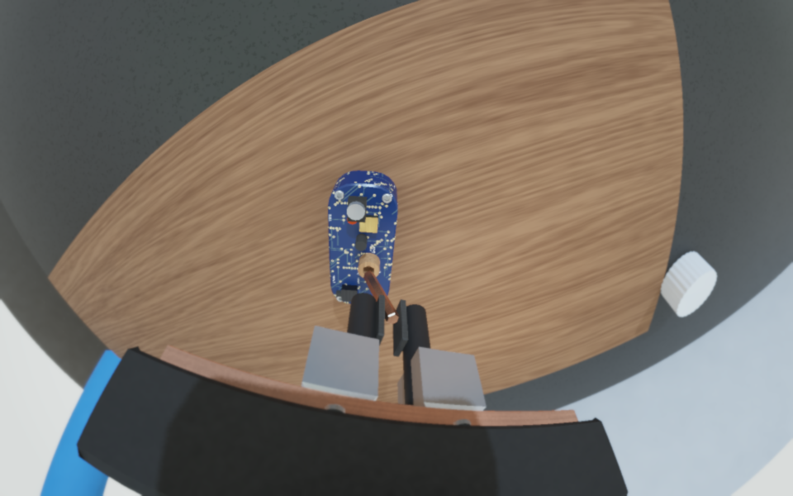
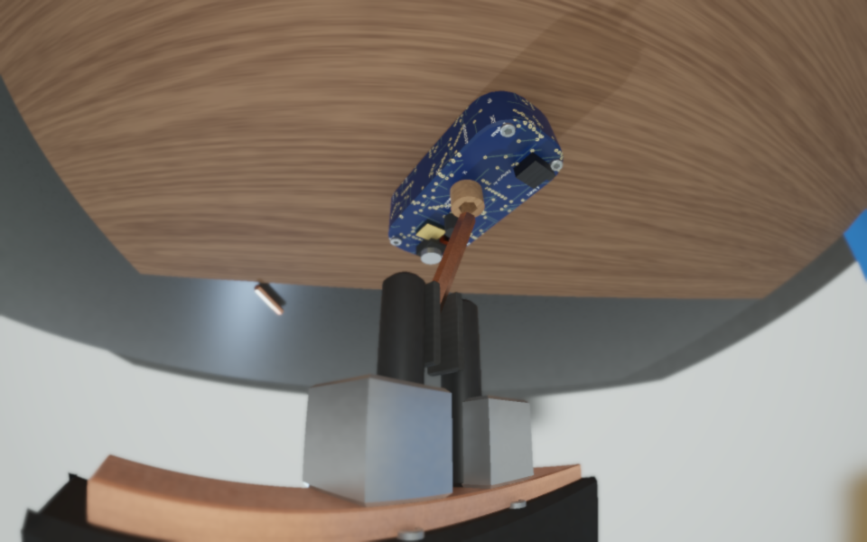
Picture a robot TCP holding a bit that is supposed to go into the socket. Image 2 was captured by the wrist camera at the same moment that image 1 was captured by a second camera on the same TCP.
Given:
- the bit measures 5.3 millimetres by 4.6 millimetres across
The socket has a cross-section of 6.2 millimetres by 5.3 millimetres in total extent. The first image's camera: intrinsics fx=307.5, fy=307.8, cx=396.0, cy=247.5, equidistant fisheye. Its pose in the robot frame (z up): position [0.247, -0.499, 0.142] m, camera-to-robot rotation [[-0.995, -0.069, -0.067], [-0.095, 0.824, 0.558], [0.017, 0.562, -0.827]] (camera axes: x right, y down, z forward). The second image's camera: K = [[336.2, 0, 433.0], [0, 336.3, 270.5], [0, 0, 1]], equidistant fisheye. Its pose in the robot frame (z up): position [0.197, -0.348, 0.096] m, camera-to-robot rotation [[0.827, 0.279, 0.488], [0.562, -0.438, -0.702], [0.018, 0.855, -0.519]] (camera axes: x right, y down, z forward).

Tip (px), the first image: [368, 275]
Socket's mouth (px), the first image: [368, 270]
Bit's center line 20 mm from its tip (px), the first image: [380, 297]
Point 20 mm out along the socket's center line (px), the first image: [366, 299]
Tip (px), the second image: [468, 216]
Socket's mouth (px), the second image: [467, 208]
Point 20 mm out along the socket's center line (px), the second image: [473, 262]
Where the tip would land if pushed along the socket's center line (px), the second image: [467, 208]
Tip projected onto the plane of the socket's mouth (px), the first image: [368, 270]

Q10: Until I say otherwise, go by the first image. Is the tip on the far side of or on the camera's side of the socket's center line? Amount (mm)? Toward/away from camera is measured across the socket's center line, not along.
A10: 0.1 mm to the camera's side

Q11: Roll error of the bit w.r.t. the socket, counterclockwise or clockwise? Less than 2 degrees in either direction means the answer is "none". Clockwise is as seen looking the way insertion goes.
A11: Clockwise

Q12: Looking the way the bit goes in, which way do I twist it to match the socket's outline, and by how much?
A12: Counterclockwise, 12°

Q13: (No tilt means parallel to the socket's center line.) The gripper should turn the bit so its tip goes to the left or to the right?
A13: So the tip goes to the right.

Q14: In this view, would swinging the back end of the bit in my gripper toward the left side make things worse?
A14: No

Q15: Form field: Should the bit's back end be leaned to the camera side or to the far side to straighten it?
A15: The back end should be leaned 13° to the far side.

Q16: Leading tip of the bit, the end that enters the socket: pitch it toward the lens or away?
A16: Toward the lens

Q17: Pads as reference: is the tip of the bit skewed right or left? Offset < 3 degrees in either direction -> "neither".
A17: Left

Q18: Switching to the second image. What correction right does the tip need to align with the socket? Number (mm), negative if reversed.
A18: 0.2
